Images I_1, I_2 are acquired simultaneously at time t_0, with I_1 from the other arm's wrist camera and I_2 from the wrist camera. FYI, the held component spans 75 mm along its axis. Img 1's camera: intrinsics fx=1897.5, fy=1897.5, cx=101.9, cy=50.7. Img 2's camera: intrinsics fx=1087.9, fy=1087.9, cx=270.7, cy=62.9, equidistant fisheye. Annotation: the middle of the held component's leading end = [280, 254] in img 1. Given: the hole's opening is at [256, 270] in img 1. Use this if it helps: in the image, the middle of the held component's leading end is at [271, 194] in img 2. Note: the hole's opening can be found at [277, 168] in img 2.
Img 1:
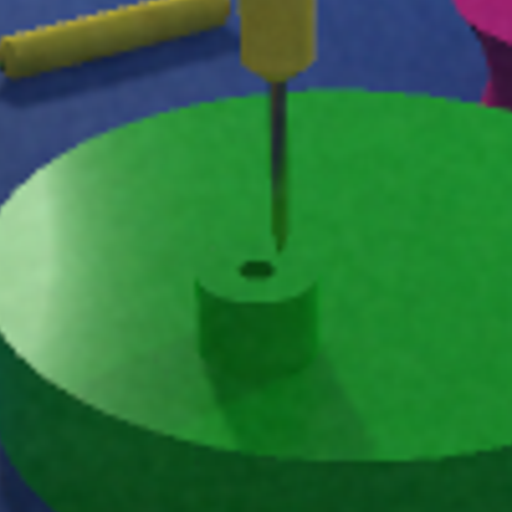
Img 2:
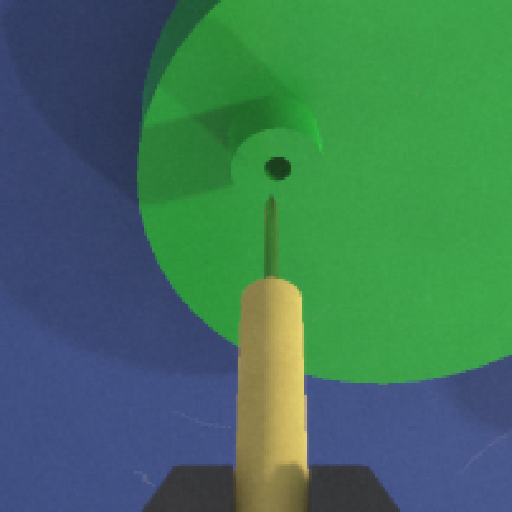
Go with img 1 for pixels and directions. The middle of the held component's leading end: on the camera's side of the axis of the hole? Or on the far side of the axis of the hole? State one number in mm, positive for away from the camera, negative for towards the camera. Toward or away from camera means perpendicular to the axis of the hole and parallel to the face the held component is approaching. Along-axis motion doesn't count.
-1
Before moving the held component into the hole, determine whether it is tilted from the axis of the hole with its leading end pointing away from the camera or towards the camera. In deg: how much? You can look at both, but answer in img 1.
away, 3.6°
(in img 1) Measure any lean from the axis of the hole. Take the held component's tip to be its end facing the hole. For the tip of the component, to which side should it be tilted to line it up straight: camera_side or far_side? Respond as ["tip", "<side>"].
["tip", "camera_side"]
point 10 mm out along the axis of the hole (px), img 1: [255, 198]
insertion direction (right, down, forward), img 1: [0.05, 0.91, 0.41]
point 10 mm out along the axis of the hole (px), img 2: [282, 203]
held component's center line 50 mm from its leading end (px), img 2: [271, 417]
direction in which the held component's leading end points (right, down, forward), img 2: [0.00, -0.45, 0.89]
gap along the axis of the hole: 3 mm
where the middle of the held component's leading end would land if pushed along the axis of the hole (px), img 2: [270, 184]
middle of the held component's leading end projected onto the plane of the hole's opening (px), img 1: [280, 275]
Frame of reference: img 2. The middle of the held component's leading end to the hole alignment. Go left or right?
right
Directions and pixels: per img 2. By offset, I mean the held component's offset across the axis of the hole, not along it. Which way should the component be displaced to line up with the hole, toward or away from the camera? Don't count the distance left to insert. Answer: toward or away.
toward
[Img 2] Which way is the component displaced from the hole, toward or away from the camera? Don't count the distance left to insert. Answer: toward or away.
away
